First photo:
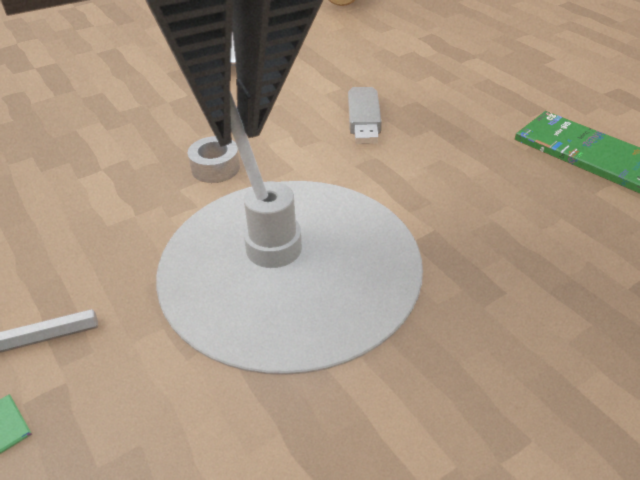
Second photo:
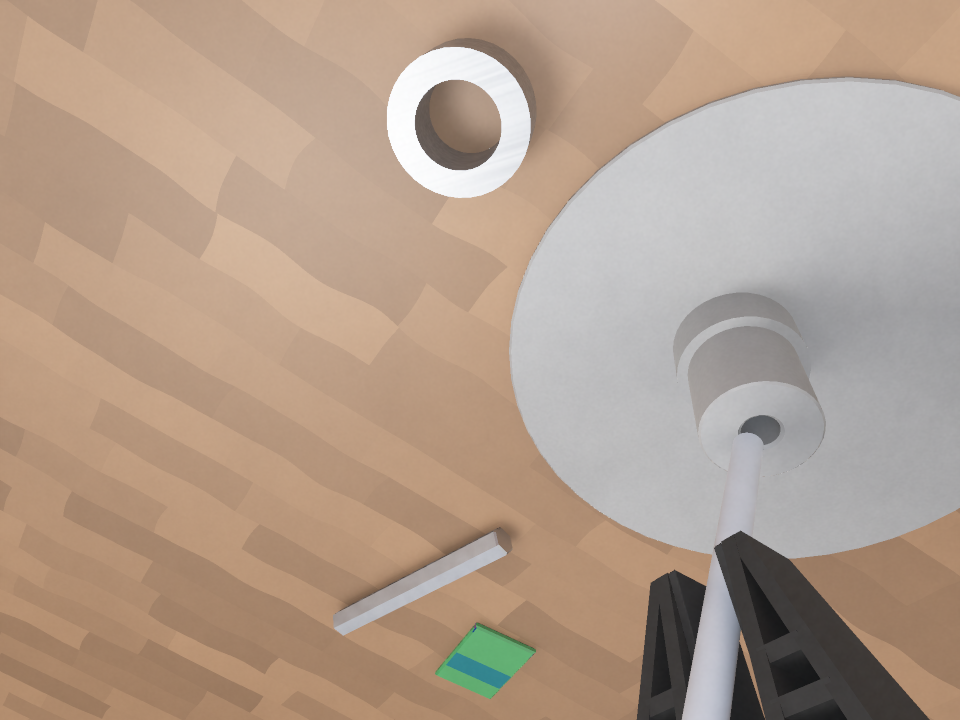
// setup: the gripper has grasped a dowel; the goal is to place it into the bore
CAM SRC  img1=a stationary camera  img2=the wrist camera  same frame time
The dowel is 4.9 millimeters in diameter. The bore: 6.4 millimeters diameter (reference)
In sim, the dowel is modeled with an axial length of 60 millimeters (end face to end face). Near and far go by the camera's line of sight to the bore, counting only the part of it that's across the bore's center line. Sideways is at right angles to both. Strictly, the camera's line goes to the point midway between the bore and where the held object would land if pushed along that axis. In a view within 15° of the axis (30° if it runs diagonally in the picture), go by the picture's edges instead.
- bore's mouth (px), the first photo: (268, 196)
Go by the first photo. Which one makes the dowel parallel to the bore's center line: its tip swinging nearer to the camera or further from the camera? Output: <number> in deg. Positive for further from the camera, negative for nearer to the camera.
7.8
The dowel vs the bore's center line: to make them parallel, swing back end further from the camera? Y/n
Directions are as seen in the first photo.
no
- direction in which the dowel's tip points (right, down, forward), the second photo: [0.40, -0.48, 0.78]
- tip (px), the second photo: (748, 443)
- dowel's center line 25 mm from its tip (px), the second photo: (732, 545)
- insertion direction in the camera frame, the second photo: [0.16, -0.52, 0.84]
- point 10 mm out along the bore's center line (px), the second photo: (773, 471)
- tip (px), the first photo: (262, 197)
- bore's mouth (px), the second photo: (761, 432)
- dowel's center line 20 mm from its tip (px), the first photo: (246, 154)
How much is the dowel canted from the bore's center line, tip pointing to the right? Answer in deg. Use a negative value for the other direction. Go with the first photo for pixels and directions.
12.0
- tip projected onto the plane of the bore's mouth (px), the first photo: (262, 198)
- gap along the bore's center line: 1 mm
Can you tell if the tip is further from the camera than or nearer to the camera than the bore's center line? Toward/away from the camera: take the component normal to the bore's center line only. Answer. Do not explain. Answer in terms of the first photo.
nearer
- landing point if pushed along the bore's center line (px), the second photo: (747, 441)
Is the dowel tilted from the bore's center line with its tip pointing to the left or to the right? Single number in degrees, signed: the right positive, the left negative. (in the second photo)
12.9
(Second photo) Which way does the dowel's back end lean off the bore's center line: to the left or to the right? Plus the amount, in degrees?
12.9° left
